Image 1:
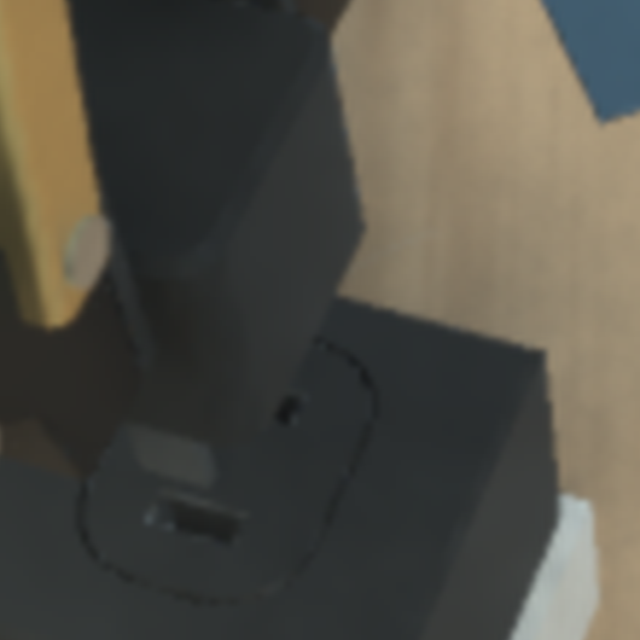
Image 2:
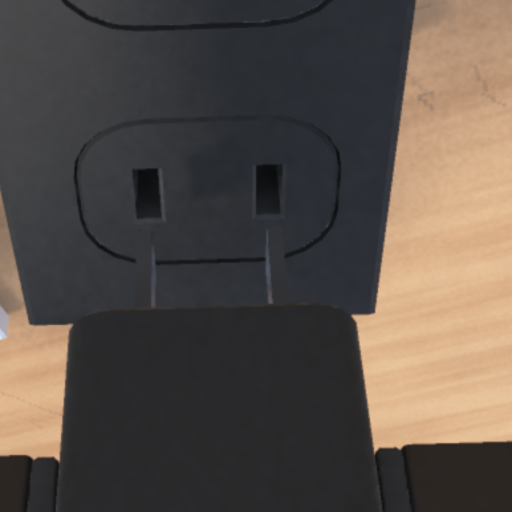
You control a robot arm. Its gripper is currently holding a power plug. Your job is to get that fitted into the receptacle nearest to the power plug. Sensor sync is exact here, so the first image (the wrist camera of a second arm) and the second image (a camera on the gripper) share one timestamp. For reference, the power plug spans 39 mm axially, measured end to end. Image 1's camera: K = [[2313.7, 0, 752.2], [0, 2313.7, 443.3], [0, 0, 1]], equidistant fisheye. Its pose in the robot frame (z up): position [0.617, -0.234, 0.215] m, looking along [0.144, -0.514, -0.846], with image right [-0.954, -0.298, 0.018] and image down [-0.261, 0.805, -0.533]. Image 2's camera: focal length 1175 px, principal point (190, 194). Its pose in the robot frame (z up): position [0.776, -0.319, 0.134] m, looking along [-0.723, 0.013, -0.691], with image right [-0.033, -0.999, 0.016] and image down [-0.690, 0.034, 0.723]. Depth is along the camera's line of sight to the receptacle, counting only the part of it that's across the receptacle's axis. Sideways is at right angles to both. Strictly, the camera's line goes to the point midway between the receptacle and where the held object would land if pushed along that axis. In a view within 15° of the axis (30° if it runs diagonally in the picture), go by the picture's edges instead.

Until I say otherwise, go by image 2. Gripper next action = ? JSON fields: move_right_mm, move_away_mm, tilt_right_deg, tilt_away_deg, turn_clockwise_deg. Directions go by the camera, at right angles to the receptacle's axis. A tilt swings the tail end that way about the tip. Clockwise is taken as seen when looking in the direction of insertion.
{"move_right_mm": 0.0, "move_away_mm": 0.0, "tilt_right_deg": 0, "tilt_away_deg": 0, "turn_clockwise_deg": 0}
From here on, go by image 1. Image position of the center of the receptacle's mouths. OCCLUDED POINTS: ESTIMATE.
(226, 456)
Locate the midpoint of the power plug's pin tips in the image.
(211, 411)
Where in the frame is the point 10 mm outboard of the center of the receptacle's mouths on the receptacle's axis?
(205, 392)
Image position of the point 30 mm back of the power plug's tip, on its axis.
(140, 186)
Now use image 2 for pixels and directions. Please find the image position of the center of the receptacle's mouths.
(208, 194)
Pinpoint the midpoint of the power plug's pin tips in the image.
(209, 246)
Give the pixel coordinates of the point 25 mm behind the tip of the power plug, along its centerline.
(216, 467)
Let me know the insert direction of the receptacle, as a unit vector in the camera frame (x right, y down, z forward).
[-0.02, -0.72, 0.69]
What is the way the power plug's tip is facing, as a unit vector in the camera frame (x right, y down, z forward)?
[-0.01, -0.72, 0.69]
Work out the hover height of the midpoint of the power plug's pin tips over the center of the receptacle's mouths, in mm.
7.2 mm
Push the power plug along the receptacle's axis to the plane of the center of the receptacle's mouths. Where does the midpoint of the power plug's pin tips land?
(208, 194)
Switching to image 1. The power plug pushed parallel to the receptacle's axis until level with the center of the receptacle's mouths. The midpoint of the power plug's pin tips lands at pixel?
(226, 456)
